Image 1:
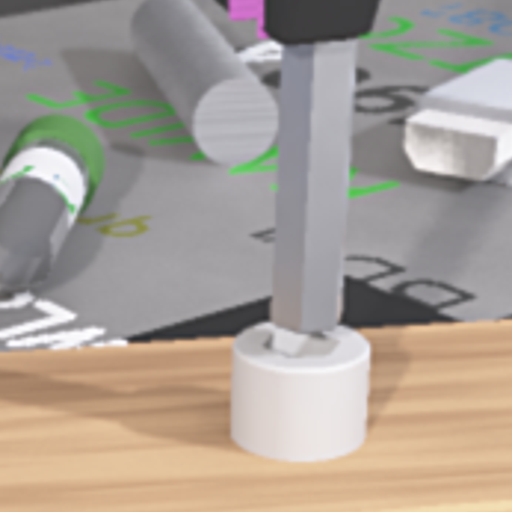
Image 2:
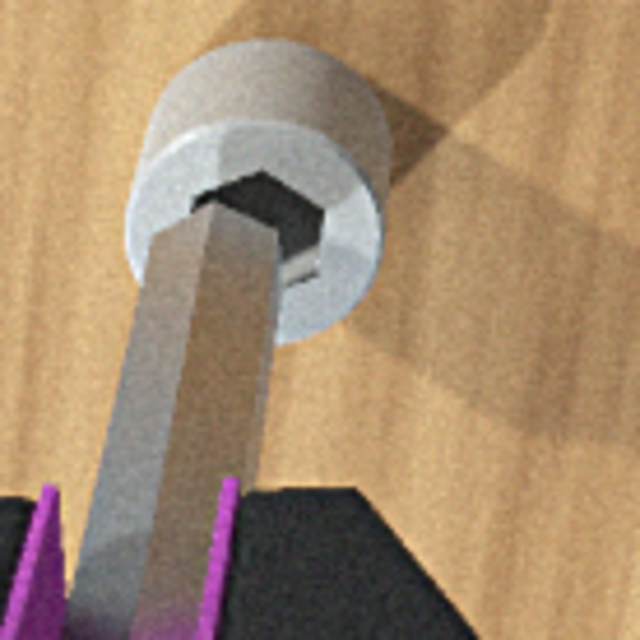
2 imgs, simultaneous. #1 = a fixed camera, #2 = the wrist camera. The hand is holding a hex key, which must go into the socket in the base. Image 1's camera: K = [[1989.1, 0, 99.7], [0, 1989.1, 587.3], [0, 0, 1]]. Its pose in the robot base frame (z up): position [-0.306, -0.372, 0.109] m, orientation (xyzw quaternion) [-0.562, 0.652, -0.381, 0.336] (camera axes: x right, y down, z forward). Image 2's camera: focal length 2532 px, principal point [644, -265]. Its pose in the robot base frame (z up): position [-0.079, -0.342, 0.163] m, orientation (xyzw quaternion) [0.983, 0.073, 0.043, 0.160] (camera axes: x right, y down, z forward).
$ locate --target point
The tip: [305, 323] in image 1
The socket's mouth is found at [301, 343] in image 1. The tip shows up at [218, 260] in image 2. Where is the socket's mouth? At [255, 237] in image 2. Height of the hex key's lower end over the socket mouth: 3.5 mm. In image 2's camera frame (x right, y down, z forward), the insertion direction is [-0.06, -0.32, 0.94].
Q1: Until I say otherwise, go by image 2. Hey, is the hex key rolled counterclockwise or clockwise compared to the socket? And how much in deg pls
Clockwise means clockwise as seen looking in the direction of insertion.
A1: counterclockwise, 8.8°

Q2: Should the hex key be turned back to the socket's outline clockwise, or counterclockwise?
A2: clockwise

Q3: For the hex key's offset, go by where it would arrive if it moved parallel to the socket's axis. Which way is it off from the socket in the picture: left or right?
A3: Left

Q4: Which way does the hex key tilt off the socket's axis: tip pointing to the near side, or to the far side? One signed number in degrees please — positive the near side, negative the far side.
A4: +0.5
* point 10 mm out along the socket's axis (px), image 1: [304, 266]
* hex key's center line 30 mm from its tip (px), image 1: [318, 75]
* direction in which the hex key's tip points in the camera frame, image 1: [0.00, 0.88, 0.48]
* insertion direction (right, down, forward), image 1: [0.01, 0.88, 0.48]
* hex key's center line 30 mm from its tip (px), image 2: [164, 559]
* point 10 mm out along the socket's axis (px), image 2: [241, 319]
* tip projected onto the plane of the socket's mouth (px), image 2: [223, 232]
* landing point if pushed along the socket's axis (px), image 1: [304, 350]
